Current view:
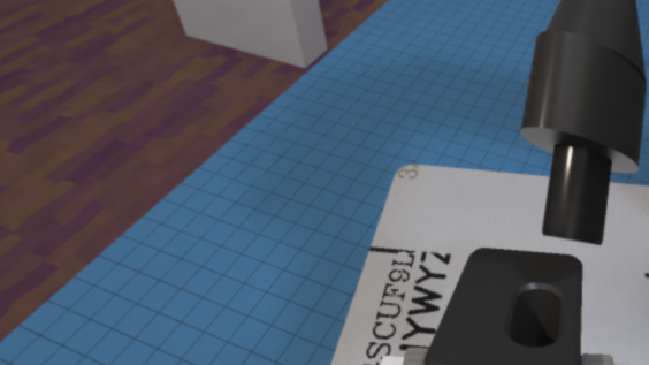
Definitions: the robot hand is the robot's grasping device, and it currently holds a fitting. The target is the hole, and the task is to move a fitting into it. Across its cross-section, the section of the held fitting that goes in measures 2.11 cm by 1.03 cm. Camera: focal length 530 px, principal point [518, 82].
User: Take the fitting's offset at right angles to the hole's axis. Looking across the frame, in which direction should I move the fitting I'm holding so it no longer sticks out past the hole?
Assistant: To the left.

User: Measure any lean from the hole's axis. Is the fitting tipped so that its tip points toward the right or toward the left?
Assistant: Its tip points toward the left.

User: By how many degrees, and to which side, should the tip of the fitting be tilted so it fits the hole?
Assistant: 6° to the right

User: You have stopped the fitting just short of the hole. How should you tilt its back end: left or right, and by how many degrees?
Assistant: Left, 6°

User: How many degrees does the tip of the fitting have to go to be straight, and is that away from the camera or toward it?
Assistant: 28°, away from the camera

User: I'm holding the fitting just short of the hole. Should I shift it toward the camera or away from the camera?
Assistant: I should shift it toward the camera.

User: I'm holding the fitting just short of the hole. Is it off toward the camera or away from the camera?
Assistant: It's off away from the camera.

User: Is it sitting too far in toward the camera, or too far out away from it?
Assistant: Too far out away from it
